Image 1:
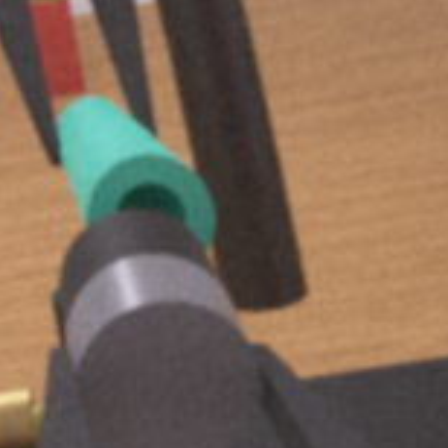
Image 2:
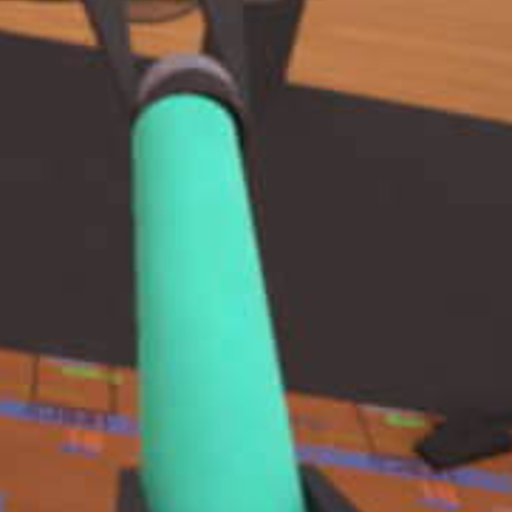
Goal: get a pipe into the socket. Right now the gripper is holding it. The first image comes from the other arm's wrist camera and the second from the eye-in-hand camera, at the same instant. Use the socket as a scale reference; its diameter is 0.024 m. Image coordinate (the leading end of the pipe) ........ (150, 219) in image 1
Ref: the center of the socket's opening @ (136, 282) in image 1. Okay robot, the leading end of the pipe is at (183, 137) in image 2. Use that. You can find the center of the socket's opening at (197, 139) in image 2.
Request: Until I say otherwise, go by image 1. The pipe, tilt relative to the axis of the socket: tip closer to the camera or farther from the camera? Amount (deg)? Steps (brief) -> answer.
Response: Tip at (150, 219)
50 mm back along its center line: (120, 175)
If it were straight, that would be at (115, 126)
The difference has a component of 45.6 px farther from the camera
At about 4.11 px/mm, that's 45.6 / 4.11 = 11.1 mm
Its rear end leans asin(11.1 / 50) = 13° that way, so its tip points closer to the camera
Answer: closer, 13 degrees
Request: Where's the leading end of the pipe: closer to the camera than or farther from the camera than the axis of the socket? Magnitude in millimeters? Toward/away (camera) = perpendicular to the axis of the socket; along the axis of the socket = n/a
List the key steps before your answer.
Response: Image 1: tip at (150, 219), socket at (136, 282)
Image 2: tip at (183, 137), socket at (197, 139)
Let g be the gap along the axis, d the offset away from image 1's camera, and s the offset to the right in image 1
s ≈ 6.1 mm
In image 1 it looks 9.8 mm out along the axis: 0.48 g - 0.88 d + 0.03 s = 9.8
In image 2 it looks -1.0 mm out along the axis: 0.38 g + 0.76 d - 0.52 s = -1.0
Solving: g = 13.2 mm, d = -3.7 mm
Answer: closer, 3.7 mm
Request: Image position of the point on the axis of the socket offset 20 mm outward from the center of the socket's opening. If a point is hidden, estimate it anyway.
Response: (120, 231)
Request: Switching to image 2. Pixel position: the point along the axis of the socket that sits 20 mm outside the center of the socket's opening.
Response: (205, 171)
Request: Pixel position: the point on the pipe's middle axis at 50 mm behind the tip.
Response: (199, 286)
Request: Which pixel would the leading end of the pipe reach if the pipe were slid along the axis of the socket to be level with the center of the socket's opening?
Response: (178, 118)
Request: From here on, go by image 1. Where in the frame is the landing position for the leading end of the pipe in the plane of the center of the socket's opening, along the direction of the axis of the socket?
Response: (163, 252)
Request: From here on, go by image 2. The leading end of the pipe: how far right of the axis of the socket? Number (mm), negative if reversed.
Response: -3.0
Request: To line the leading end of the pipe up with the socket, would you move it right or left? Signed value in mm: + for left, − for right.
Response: -3.0
